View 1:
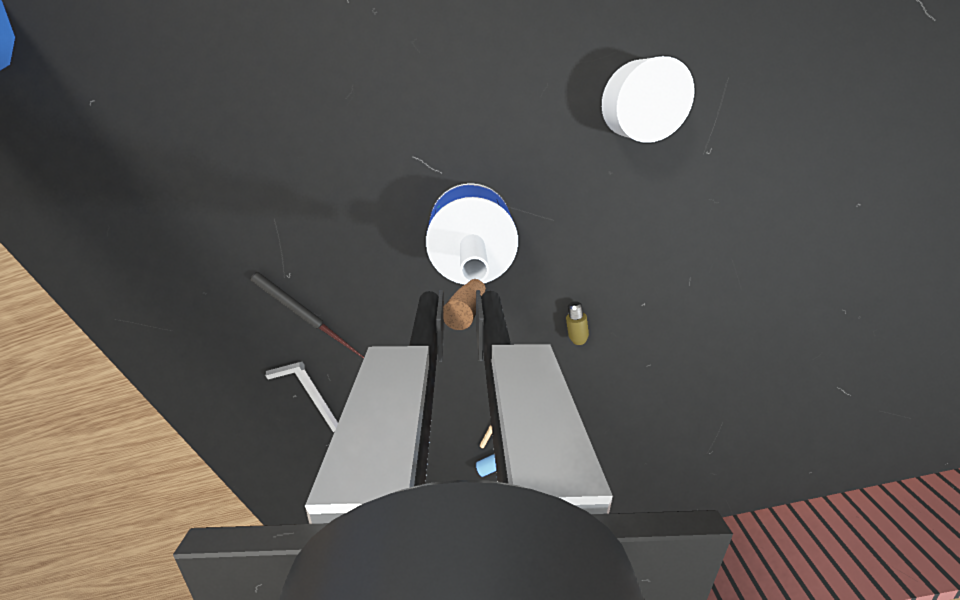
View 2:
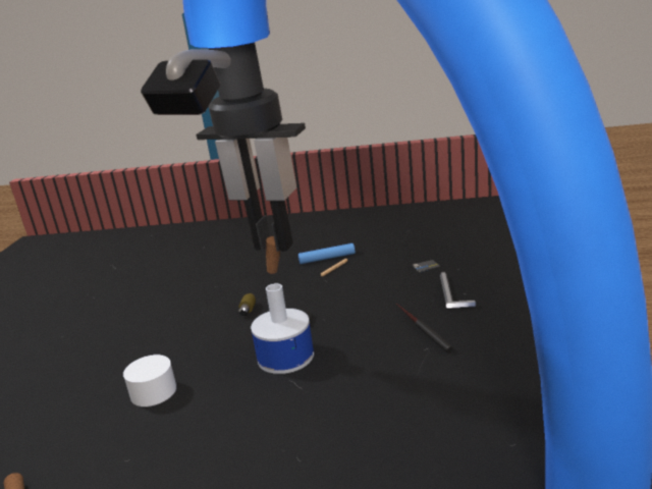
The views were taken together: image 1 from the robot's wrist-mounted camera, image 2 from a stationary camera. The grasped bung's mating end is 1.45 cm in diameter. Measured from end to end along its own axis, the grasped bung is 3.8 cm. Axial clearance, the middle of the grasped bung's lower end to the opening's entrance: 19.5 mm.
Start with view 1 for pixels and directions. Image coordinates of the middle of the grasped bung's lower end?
(475, 287)
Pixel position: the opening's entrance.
(474, 270)
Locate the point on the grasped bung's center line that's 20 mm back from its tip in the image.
(466, 301)
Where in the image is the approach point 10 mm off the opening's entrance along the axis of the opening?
(475, 277)
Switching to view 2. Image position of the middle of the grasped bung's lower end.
(272, 270)
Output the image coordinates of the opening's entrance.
(274, 287)
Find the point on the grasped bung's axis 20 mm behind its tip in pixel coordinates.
(272, 255)
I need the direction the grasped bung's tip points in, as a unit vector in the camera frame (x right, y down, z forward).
[-0.10, 0.82, 0.56]
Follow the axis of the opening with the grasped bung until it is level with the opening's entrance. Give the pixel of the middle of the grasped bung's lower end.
(274, 286)
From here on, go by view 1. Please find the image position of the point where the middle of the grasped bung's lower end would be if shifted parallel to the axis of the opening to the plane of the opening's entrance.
(474, 273)
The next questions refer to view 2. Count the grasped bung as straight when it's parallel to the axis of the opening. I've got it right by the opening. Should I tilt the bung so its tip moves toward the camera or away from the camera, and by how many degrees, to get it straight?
Tip toward the camera, 13°
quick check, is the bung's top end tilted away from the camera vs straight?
no
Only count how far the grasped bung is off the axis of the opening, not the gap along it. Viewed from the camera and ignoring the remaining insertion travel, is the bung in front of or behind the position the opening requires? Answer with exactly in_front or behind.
behind
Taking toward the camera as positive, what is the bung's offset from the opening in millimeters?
-1.8 mm
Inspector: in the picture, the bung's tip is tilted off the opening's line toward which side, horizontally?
Left
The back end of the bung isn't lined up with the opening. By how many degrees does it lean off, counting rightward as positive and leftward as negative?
+10°
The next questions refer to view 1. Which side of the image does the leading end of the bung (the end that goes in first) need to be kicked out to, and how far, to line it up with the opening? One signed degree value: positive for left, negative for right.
15°
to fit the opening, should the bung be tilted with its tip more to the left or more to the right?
left
